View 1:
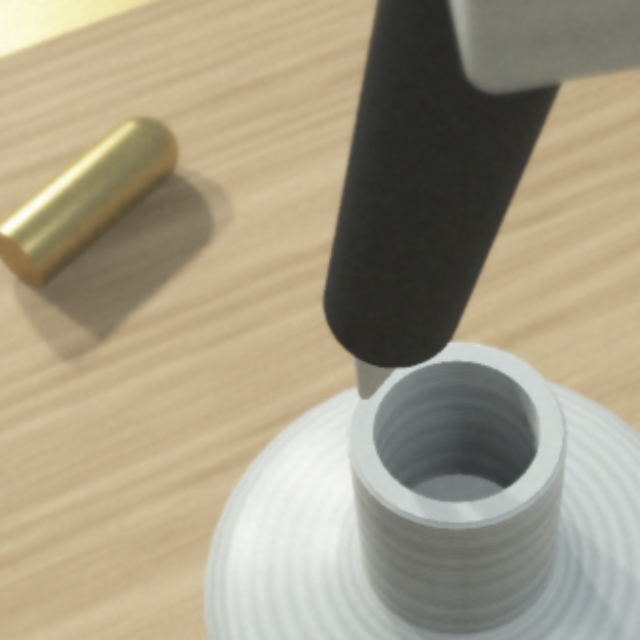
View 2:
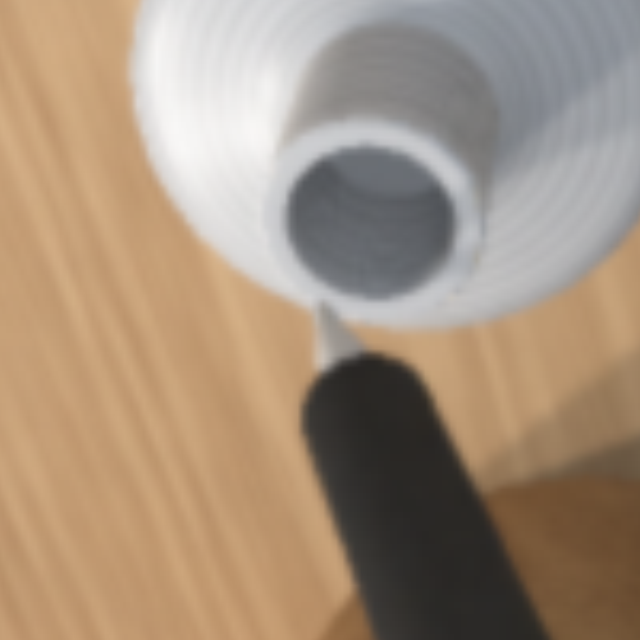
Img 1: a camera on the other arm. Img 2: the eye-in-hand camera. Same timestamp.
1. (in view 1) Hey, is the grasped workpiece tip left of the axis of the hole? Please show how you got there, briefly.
Leading end at (365, 392), hole at (456, 429)
Gap along the axis ≈ 1.8 mm
Pushed straight in, it lands at (366, 404)
Its miss has a component of 88.4 px left
Scale that way ≈ 11.44 px/mm
Offset = 88.4 / 11.44 = 7.7 mm
Answer: yes
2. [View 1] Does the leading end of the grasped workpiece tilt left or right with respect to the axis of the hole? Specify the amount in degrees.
left, 8°
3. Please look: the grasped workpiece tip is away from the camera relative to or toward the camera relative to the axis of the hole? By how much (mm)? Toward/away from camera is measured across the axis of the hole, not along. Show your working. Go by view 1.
View 1: leading end at (365, 392), hole at (456, 429)
View 2: leading end at (322, 308), hole at (370, 223)
Let g be the gap along the axis, d the offset away from view 1's camera, and s the offset to the right in view 1
s ≈ -7.7 mm
In view 1 it looks 3.3 mm out along the axis: 0.54 g + 0.84 d + 0.05 s = 3.3
In view 2 it looks -2.5 mm across the axis (right is positive): -1.0 d - 0.09 s = -2.5
Solving: g = 1.9 mm, d = 3.2 mm
Answer: away, 3.2 mm
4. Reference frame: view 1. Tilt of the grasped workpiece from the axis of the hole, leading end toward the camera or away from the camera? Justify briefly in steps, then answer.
If it were straight, the grasped workpiece would be seen about 34° from end-on
It's seen about 19° from end-on
Its tail end leans 34 - 19 = 15° toward the camera, so its leading end points away from the camera
Answer: away
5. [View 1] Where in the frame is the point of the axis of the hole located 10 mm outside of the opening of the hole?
(455, 362)
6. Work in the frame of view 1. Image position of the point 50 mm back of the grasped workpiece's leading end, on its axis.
(452, 105)
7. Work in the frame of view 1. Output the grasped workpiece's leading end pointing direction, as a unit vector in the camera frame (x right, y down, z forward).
[-0.10, 0.37, 0.92]
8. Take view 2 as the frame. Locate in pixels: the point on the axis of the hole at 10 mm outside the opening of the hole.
(357, 281)
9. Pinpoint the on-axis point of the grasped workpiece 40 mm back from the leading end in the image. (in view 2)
(418, 538)
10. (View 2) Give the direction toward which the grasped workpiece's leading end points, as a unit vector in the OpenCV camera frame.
[-0.12, -0.23, 0.97]
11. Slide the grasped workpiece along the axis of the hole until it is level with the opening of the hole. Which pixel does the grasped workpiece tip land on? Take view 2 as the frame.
(324, 298)
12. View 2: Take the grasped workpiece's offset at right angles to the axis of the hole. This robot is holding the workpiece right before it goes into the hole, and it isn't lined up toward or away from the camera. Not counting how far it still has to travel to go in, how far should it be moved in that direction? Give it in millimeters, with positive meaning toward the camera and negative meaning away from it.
+8.0 mm
